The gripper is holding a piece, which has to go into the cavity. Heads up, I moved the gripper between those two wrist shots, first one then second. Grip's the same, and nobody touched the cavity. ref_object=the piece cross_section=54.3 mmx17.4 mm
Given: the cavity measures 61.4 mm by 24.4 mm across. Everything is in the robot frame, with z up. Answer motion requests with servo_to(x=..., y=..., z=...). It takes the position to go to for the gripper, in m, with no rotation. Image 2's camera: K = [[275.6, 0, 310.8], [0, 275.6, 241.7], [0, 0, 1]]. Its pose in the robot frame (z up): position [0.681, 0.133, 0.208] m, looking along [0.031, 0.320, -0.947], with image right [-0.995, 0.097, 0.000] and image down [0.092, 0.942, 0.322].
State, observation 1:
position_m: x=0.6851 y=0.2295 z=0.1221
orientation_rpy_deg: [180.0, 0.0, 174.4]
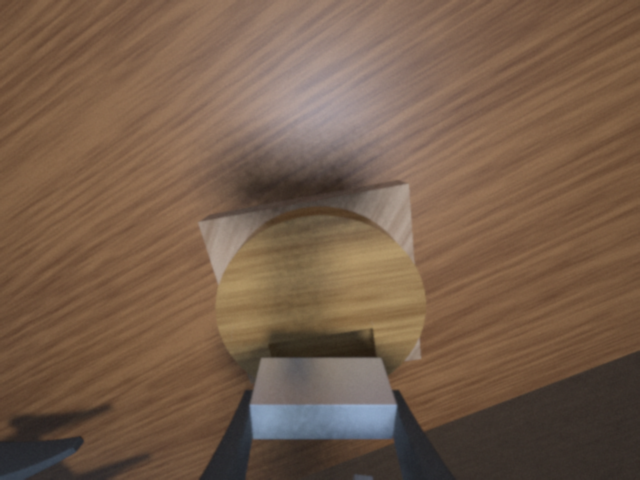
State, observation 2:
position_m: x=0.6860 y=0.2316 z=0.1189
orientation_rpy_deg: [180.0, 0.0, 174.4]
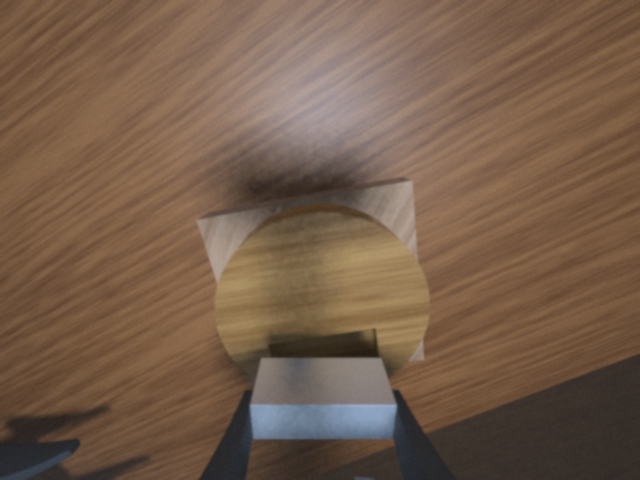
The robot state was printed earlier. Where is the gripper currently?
x=0.6860 y=0.2316 z=0.1189
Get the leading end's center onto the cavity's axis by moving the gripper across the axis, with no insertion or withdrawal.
servo_to(x=0.6841, y=0.2447, z=0.1189)
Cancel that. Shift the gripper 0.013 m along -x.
servo_to(x=0.6730, y=0.2316, z=0.1189)
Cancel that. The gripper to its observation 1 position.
servo_to(x=0.6851, y=0.2295, z=0.1221)
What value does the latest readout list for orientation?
[180.0, 0.0, 174.4]
